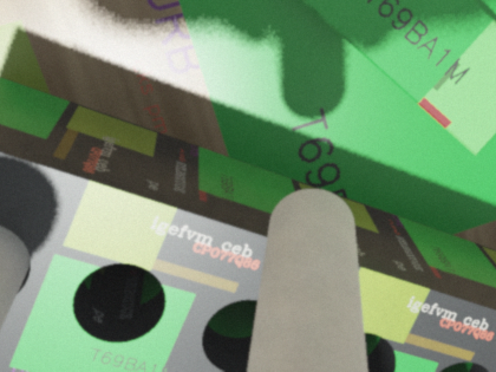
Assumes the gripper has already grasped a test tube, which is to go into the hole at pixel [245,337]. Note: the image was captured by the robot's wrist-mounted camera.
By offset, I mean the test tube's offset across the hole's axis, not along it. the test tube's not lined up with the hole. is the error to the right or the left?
to the right
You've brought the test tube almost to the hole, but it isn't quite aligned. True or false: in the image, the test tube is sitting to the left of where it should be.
False
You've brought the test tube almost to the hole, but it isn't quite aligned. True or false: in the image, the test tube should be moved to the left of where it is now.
True
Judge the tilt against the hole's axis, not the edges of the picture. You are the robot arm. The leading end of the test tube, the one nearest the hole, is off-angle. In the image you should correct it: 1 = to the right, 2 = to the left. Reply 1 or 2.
2
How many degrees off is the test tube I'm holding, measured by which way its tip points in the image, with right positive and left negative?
10°
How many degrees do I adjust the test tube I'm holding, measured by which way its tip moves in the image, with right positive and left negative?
-10°
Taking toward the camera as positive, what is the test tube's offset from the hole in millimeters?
26.6 mm
